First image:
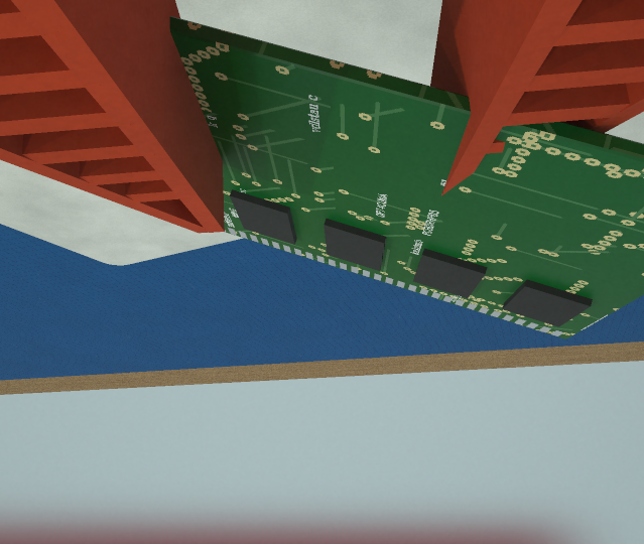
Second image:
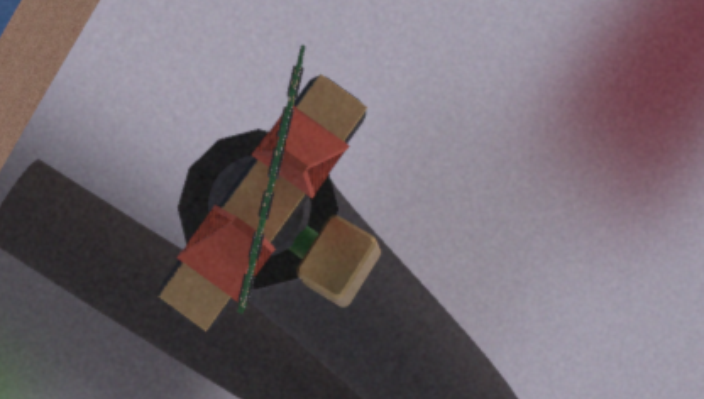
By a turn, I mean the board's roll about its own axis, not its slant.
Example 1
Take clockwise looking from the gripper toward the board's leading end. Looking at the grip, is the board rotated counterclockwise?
no
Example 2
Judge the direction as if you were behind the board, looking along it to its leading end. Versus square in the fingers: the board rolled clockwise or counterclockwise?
clockwise
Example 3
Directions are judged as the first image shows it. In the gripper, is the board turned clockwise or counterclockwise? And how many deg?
clockwise, 23°
